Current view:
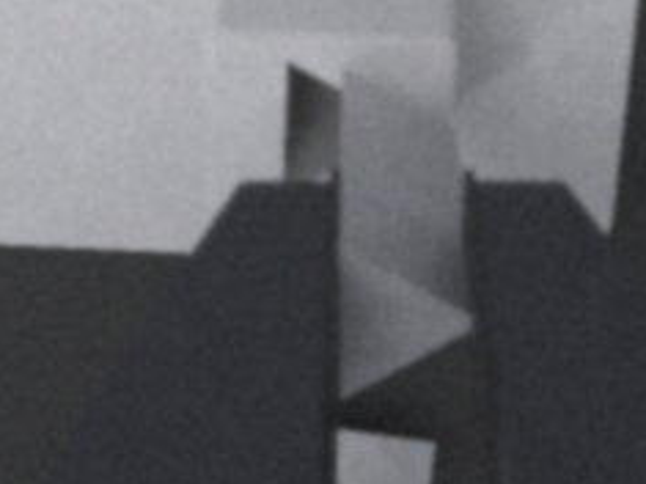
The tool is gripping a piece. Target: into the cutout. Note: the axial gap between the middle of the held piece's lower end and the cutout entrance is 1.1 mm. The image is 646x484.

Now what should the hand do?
Tilt the piece's tail end 12° to the far side, pivoting on its tip. Twist it 3° clockwise, as seen from its tail end. Shift the piece 3.9 mm left and 1.0 mm to the far side. Then guide it straight in.
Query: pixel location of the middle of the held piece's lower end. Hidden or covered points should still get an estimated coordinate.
(380, 129)
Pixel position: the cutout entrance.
(330, 129)
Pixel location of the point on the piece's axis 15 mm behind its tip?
(384, 234)
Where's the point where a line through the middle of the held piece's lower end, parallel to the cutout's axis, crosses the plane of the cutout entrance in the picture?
(380, 120)
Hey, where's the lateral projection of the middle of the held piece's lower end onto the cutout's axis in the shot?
(329, 139)
